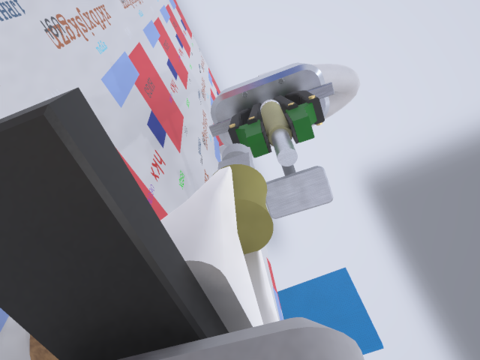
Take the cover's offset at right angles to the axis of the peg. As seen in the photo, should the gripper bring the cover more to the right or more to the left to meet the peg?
It should bring it more to the right.

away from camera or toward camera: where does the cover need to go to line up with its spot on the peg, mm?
away from camera, 9.8 mm
